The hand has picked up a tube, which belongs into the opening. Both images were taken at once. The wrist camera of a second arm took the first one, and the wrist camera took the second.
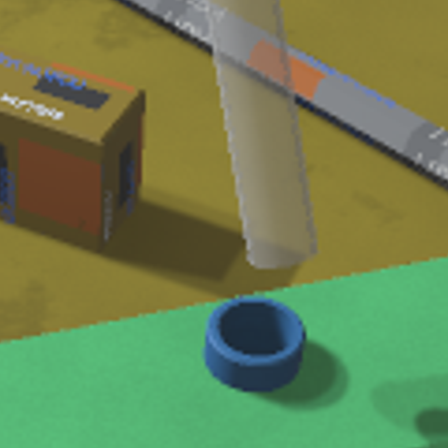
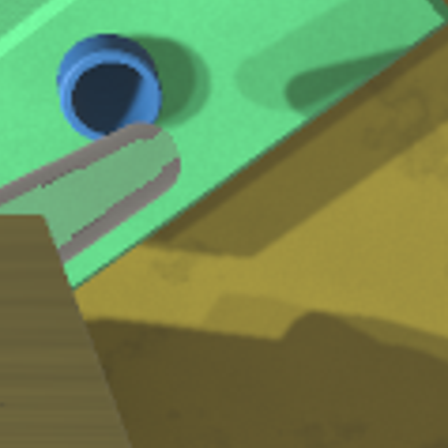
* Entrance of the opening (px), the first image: (256, 328)
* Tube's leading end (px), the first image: (283, 256)
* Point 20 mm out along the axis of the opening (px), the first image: (272, 211)
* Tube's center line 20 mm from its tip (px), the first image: (258, 98)
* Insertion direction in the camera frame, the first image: [-0.05, 0.69, 0.72]
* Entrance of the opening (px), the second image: (111, 98)
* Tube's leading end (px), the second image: (144, 159)
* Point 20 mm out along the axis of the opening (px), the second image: (130, 181)
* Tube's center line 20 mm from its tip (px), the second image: (95, 188)
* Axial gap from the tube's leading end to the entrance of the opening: 14.0 mm
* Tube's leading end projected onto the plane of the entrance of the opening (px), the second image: (130, 103)
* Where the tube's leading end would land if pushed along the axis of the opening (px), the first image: (271, 336)
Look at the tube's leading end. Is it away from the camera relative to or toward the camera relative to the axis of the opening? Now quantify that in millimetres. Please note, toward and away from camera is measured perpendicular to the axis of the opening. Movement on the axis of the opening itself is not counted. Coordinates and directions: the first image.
1.1 mm toward
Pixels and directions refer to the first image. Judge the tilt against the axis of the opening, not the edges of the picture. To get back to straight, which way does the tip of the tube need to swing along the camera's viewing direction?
Away from the camera
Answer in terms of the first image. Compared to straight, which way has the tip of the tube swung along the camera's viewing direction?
Toward the camera
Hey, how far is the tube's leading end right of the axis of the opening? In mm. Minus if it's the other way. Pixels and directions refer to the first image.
2.2
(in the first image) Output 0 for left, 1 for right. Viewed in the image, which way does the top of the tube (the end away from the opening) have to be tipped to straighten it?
1
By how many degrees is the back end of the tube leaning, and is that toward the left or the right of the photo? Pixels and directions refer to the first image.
17°, toward the left.
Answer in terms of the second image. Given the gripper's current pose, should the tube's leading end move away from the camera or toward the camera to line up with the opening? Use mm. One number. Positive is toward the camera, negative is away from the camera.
1.1
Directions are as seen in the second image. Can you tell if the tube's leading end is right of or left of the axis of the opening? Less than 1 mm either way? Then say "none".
Right
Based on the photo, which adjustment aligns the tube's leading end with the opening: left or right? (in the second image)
Left
